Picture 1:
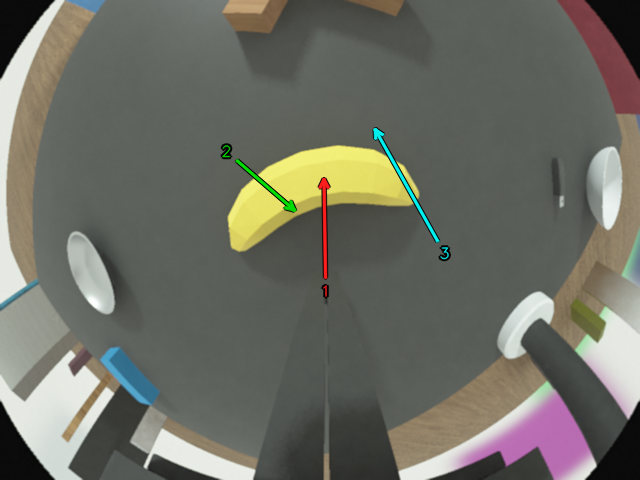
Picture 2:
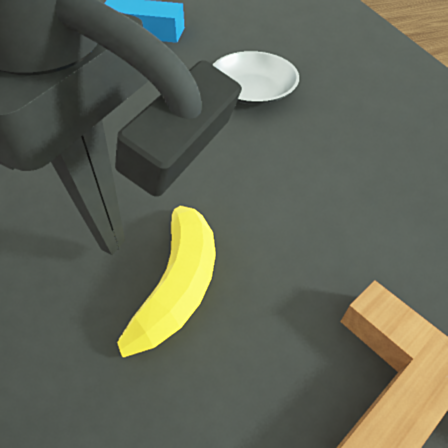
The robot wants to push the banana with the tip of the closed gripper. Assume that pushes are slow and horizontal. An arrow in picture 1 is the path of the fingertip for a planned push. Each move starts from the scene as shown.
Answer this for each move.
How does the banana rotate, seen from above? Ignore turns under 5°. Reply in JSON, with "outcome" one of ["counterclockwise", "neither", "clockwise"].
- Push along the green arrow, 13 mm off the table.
{"outcome": "counterclockwise"}
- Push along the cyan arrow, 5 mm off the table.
{"outcome": "counterclockwise"}
